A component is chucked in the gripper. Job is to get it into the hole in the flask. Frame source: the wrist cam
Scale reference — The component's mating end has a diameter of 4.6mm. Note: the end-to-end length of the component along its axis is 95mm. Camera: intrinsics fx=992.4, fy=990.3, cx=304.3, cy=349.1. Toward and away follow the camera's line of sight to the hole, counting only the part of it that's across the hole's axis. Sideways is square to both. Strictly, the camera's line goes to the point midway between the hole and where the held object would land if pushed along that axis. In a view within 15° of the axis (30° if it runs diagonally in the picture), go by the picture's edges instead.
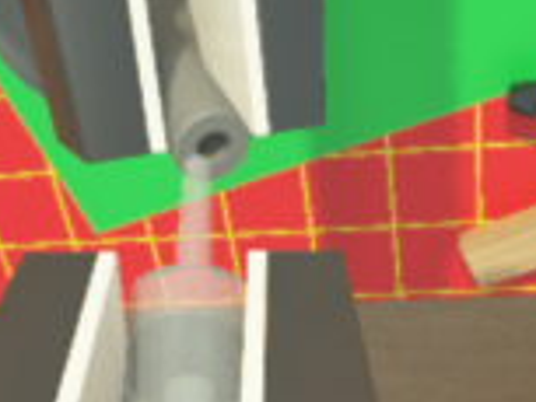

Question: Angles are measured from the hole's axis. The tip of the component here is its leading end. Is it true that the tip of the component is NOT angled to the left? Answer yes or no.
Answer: yes

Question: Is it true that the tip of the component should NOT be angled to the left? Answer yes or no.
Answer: no

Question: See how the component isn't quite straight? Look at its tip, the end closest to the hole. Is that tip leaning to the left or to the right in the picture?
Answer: Right

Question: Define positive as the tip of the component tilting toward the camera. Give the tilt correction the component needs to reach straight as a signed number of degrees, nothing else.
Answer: -9

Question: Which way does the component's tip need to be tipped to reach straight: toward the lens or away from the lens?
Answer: Away from the lens, by 9°.

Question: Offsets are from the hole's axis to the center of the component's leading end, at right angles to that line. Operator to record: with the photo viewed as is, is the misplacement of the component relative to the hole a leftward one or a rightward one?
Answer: Leftward

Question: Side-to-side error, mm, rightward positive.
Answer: -2.9 mm

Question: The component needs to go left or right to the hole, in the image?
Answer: Right
